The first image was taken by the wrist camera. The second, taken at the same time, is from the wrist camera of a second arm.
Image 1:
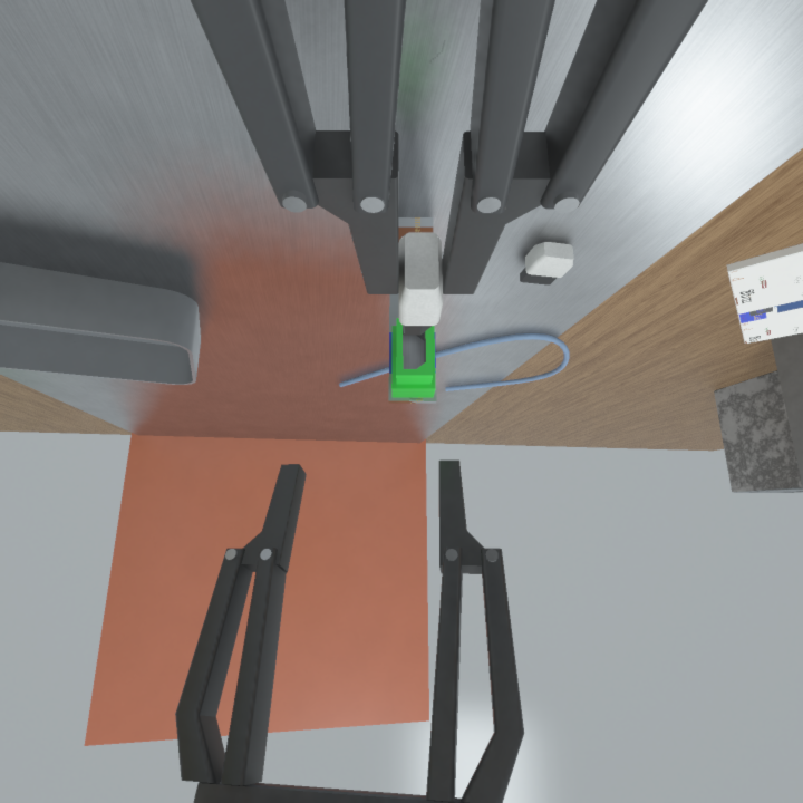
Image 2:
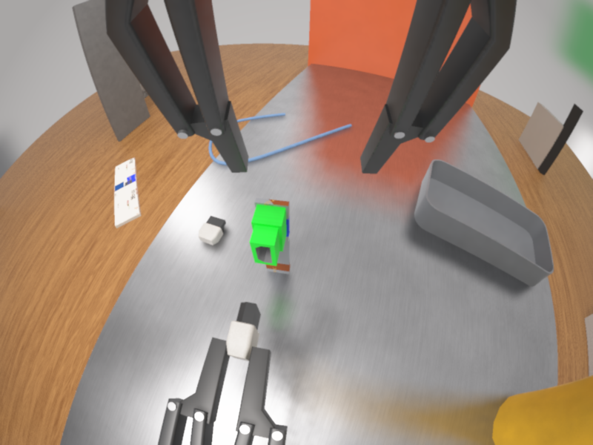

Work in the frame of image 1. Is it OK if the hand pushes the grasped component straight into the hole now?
Yes. It's lined up and straight, so guide it straight in.
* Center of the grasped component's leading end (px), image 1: (417, 308)
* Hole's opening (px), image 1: (414, 346)
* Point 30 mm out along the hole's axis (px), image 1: (417, 314)
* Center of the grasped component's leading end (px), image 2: (251, 307)
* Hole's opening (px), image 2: (263, 254)
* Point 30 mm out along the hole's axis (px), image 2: (252, 299)
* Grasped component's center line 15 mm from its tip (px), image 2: (245, 333)
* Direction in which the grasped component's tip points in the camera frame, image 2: [0.15, -0.79, 0.60]
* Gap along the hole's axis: 35.1 mm
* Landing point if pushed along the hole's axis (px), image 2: (263, 254)
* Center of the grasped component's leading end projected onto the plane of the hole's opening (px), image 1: (414, 346)
